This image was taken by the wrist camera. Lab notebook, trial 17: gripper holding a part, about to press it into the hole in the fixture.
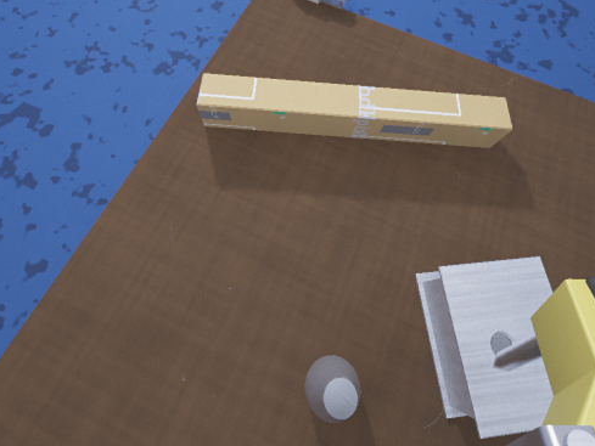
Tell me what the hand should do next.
Swing the part's tail end 17° down in the image, pivoting on its tip. Move the part 6.3 mm up in the image and 9.9 mm farther from the camera. Then guide it straight in.
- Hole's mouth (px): (503, 346)
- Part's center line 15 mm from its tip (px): (518, 354)
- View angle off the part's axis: 31°
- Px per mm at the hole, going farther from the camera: 3.0
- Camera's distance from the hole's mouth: 16.3 cm

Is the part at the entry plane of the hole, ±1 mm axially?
No
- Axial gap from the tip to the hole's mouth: 11.2 mm
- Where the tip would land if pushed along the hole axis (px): (475, 362)
